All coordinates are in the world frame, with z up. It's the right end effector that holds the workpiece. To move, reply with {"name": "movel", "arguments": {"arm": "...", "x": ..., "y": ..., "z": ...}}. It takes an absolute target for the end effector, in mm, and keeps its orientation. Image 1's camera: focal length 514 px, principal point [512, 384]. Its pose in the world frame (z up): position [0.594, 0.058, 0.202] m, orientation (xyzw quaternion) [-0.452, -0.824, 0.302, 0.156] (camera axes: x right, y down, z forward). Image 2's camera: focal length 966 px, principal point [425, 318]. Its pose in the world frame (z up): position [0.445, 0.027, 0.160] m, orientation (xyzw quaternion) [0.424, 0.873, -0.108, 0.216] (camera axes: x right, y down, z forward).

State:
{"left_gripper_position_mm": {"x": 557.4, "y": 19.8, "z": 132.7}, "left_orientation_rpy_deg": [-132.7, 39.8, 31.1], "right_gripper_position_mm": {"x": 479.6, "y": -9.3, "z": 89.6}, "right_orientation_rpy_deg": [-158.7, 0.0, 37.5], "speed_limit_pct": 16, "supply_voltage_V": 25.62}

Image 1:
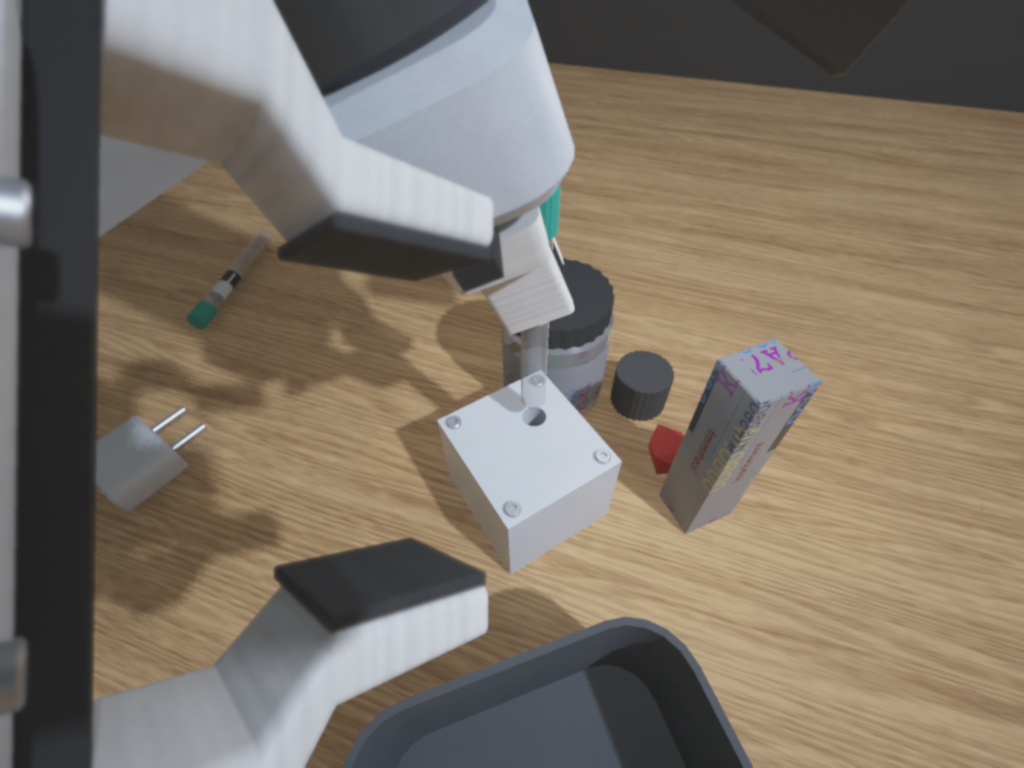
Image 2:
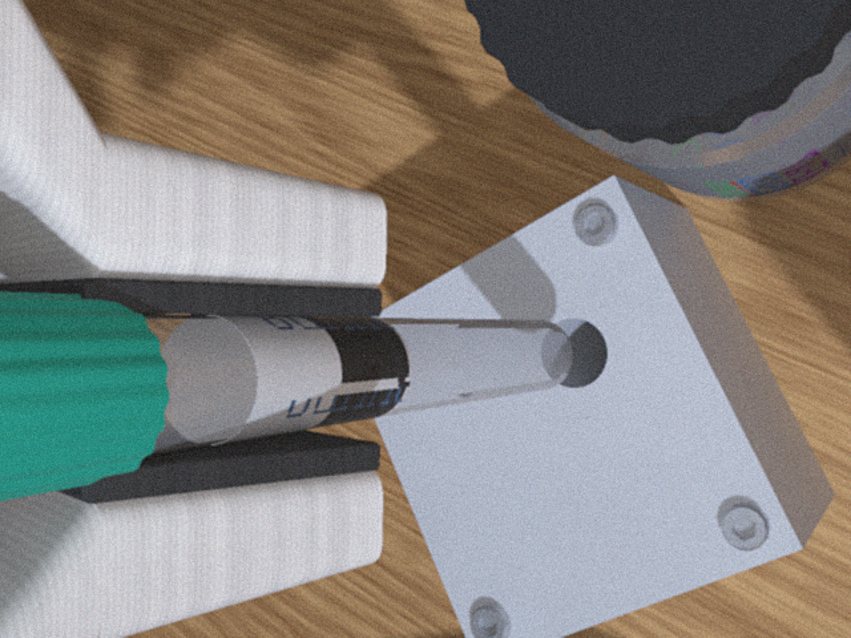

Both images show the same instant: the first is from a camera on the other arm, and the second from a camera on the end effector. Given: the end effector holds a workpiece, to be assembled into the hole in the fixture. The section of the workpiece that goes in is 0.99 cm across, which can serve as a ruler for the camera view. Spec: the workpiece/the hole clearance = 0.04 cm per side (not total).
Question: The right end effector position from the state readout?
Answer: {"x": 479.6, "y": -9.3, "z": 89.6}

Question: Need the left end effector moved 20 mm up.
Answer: {"name": "movel", "arguments": {"arm": "left", "x": 557.4, "y": 19.8, "z": 152.7}}
